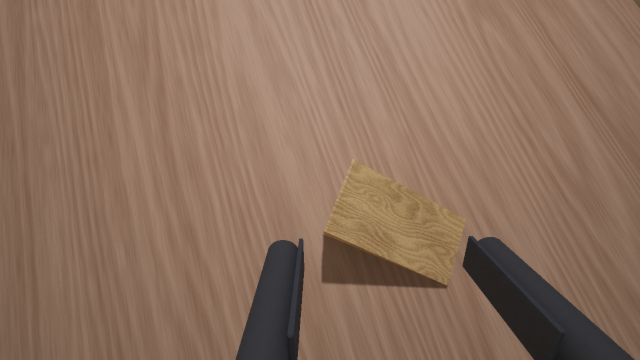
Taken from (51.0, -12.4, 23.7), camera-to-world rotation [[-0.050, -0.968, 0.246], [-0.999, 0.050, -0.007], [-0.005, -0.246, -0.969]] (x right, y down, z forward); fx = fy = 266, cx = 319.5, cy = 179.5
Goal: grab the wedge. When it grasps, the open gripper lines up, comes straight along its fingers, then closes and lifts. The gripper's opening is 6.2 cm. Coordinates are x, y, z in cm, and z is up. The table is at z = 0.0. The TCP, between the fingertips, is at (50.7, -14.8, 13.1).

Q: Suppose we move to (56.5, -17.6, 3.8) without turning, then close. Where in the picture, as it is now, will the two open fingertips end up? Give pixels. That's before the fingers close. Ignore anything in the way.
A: (344, 172) and (423, 171)

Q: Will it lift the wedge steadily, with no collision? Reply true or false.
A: false

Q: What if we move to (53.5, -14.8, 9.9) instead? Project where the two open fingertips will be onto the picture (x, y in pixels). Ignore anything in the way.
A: (305, 198) and (423, 196)

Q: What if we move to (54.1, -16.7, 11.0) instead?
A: (342, 180) and (468, 178)

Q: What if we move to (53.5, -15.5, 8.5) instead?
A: (319, 202) and (426, 200)

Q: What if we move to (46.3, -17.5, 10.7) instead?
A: (371, 354) and (514, 352)
